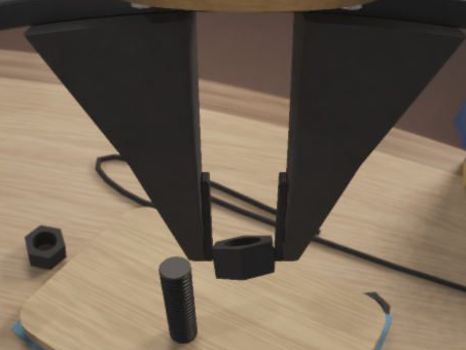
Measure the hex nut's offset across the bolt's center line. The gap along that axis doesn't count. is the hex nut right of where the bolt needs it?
yes

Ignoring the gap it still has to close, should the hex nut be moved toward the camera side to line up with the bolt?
No

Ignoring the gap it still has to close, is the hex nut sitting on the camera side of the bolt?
Yes

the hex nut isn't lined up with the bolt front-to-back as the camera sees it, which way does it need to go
back, away from the camera

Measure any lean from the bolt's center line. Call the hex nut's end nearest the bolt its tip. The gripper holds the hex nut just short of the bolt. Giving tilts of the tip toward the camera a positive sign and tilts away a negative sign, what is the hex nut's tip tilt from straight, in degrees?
+31°

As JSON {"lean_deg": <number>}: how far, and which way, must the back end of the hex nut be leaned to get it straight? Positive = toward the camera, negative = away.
{"lean_deg": 31}

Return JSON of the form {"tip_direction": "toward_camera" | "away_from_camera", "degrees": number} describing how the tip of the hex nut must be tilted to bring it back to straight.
{"tip_direction": "away_from_camera", "degrees": 31}

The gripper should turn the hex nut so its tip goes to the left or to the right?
So the tip goes to the left.
